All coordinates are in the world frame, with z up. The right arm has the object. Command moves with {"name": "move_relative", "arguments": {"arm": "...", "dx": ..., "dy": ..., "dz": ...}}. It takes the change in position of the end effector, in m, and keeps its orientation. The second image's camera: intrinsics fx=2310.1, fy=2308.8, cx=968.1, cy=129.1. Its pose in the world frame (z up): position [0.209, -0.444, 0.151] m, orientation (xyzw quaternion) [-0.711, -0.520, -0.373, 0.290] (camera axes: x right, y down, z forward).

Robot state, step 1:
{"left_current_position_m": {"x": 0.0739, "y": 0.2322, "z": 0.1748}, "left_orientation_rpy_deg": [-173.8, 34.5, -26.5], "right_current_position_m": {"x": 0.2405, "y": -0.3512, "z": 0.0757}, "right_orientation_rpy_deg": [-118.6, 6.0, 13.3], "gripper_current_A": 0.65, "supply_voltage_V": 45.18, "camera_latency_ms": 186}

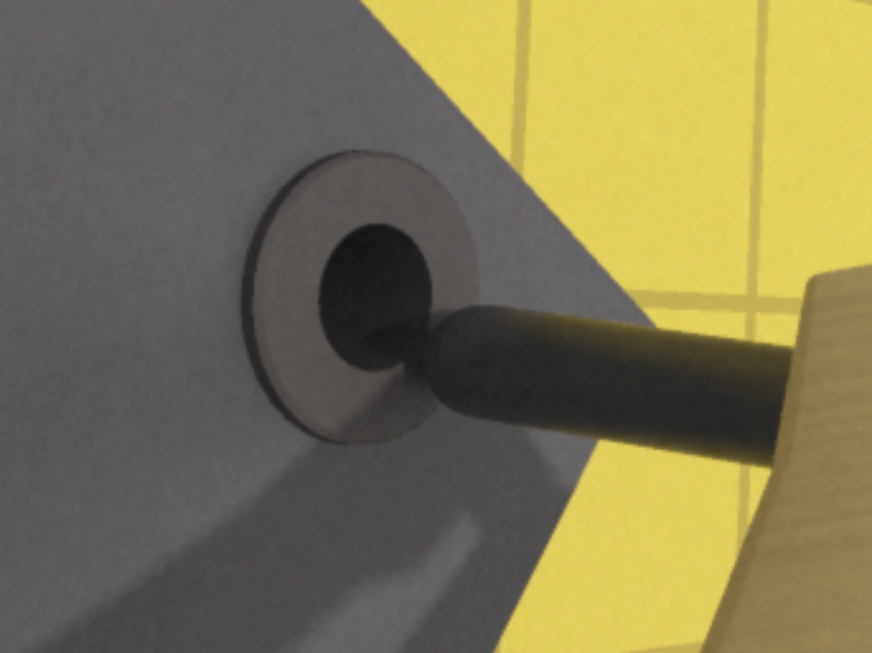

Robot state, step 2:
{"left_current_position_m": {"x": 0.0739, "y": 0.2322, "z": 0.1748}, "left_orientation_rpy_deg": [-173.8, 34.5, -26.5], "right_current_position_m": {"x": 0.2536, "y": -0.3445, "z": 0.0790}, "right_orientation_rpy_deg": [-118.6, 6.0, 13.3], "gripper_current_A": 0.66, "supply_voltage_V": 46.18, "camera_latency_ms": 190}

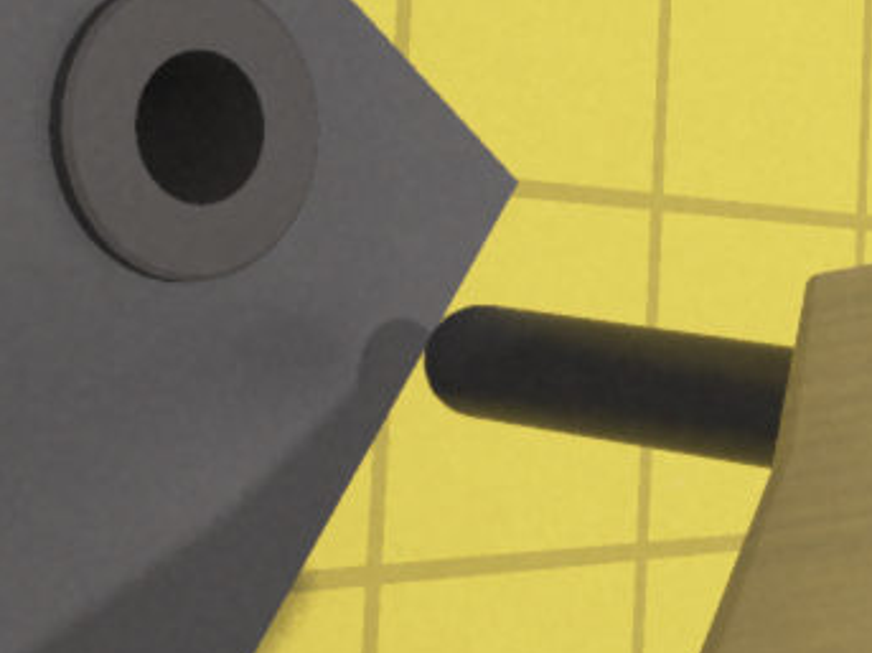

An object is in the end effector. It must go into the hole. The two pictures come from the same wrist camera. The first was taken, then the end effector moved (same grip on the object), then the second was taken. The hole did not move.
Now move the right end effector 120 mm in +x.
{"name": "move_relative", "arguments": {"arm": "right", "dx": 0.1200, "dy": 0.0000, "dz": 0.0000}}
